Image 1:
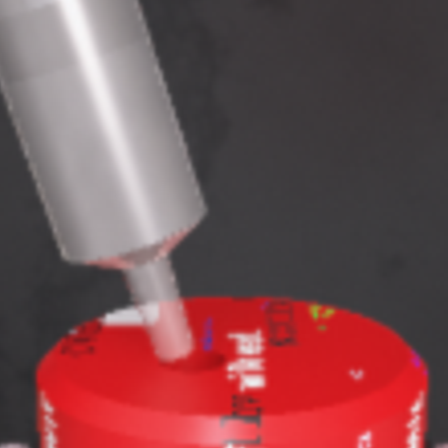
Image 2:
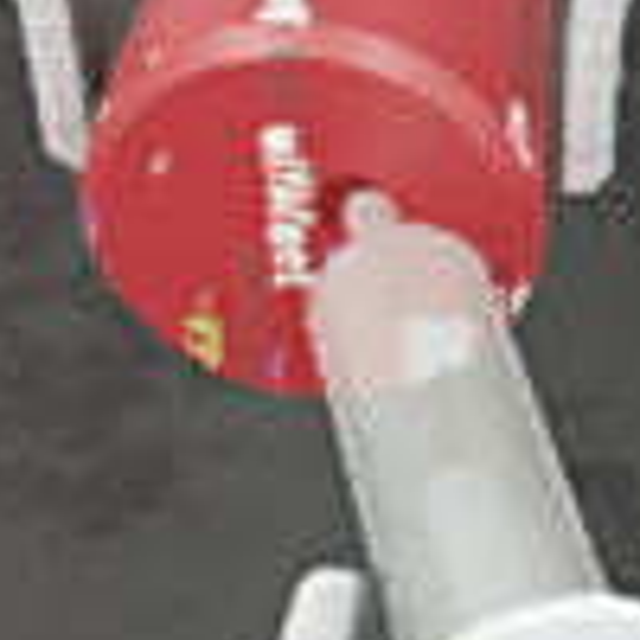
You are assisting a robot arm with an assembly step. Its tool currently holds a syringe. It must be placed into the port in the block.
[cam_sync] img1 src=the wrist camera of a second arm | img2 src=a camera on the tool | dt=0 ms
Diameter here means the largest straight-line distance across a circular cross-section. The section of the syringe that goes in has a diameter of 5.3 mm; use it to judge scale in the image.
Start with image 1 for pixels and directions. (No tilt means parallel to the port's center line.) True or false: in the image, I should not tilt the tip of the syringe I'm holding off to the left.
False

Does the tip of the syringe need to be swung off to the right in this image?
No.

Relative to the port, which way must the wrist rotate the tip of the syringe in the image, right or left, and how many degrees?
Left, 17 degrees

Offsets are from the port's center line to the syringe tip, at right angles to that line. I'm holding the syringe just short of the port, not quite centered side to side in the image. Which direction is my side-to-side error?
Leftward.

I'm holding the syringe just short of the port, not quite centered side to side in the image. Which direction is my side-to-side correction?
Rightward.
